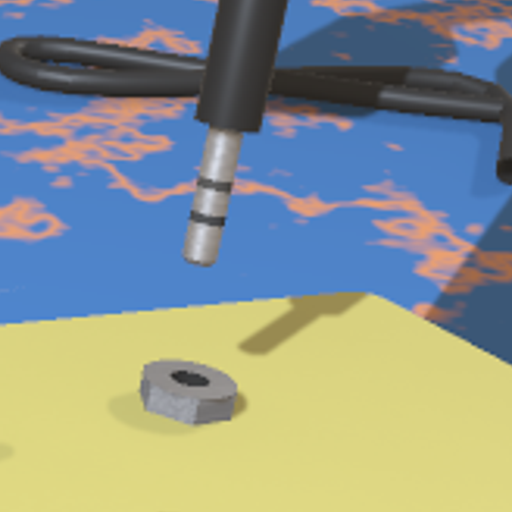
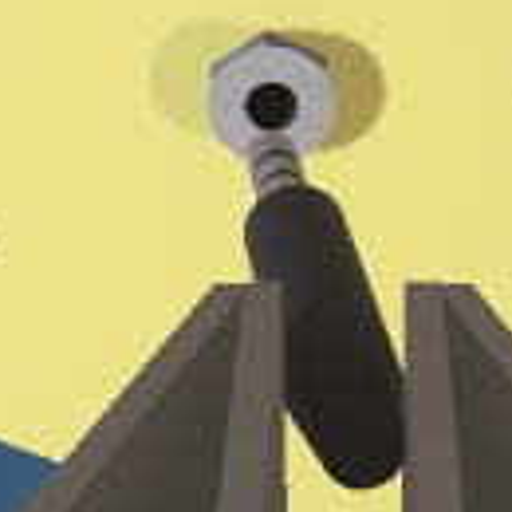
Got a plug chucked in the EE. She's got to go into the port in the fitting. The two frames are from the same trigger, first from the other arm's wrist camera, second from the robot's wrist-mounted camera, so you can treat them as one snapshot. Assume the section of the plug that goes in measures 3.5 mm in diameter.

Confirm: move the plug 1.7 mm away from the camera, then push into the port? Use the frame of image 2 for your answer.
Not yet. Tilt the plug's tail end 7° left and 3° away from the camera, pivoting on its tip. Then make that move, and slide it straight in.
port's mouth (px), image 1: (190, 379)
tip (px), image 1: (198, 263)
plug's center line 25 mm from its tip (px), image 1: (250, 15)
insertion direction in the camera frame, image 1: [-0.22, 0.94, 0.27]
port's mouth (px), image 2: (271, 106)
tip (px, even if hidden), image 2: (269, 151)
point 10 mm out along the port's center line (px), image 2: (271, 161)
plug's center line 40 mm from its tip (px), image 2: (358, 435)
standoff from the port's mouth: 12.0 mm
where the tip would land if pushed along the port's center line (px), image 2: (270, 85)
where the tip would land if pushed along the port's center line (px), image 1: (175, 374)
